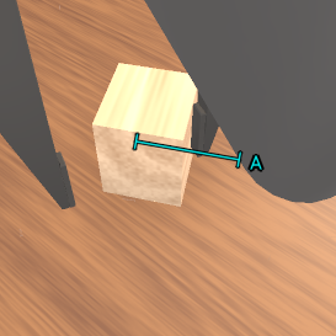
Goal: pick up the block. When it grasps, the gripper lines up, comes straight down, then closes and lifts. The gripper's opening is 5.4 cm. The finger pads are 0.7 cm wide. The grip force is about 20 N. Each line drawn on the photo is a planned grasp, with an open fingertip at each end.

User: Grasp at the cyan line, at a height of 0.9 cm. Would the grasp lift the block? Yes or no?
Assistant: No
